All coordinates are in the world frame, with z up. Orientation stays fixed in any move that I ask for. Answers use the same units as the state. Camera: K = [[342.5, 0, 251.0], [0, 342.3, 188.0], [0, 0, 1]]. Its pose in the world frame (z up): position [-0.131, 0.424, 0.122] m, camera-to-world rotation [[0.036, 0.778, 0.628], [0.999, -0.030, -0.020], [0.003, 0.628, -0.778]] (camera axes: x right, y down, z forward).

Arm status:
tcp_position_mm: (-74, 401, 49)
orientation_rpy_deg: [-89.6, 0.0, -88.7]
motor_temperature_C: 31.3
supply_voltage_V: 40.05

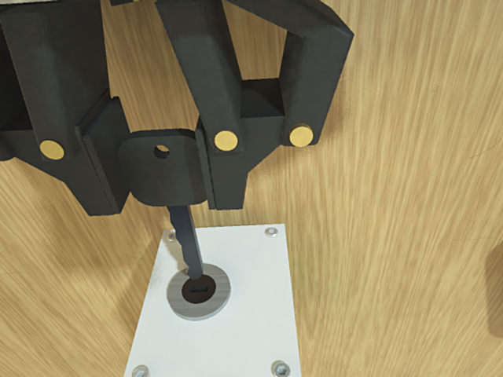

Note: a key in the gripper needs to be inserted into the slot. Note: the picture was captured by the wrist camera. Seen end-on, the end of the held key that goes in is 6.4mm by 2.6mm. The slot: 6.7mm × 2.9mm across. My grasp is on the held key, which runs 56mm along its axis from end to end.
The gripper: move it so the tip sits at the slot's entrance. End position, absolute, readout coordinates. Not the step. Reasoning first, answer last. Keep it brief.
Now at (-74, 401, 49)
Move by (7, 0, 0)
x: -74 + 7 = -67
y: 401 + 0 = 401
z: 49 + 0 = 49
Answer: (-67, 401, 49)
